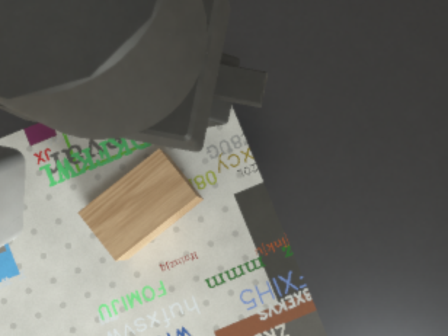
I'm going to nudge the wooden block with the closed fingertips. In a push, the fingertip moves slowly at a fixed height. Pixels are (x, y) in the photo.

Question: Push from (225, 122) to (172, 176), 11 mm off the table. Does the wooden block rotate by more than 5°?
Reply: No
